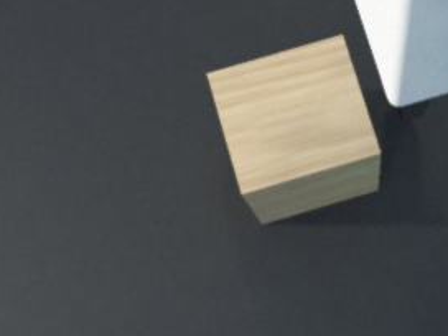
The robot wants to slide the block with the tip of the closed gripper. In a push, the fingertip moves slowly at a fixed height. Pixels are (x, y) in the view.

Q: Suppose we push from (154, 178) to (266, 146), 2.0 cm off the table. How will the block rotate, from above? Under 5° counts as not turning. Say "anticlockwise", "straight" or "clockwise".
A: straight
